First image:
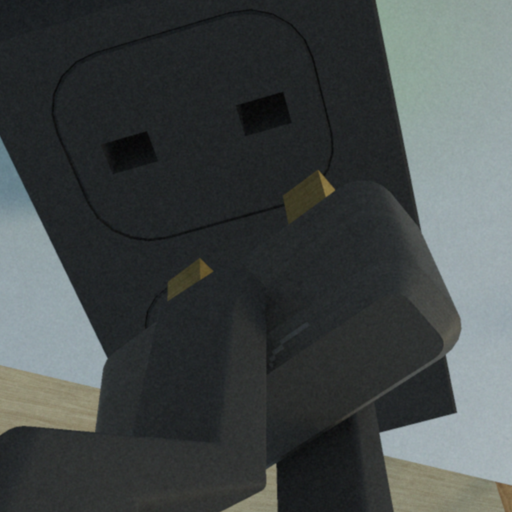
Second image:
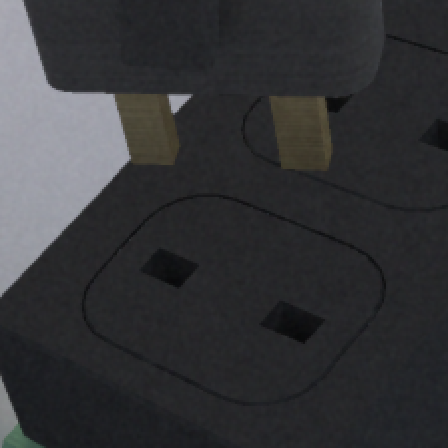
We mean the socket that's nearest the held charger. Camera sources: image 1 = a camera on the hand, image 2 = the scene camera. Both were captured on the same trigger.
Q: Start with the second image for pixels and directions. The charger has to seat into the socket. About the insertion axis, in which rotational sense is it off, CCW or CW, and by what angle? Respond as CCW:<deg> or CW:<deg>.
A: CCW:23
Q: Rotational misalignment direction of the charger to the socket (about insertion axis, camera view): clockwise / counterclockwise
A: counterclockwise
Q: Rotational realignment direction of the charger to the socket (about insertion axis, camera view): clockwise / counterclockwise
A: clockwise
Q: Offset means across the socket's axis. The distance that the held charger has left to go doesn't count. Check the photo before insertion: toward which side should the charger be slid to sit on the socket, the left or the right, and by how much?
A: The left, 4 mm
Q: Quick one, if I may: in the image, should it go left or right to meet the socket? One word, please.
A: left
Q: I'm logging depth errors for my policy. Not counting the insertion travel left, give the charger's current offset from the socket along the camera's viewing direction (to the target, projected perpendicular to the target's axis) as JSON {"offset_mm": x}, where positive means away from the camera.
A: {"offset_mm": 11}
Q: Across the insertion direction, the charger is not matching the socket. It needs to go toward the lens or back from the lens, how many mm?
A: Toward the lens, 11 mm.
